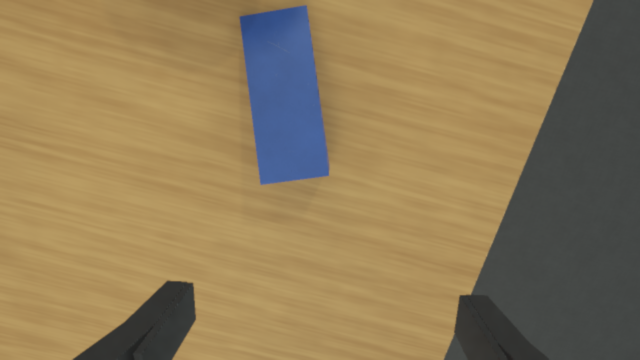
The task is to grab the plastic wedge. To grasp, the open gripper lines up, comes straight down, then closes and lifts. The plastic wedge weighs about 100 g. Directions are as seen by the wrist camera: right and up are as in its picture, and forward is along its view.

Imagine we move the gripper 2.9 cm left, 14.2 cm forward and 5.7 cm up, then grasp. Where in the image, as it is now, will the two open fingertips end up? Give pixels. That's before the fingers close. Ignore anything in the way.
[224, 161] and [344, 166]

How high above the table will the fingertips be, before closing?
1.5 cm

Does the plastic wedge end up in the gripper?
Yes
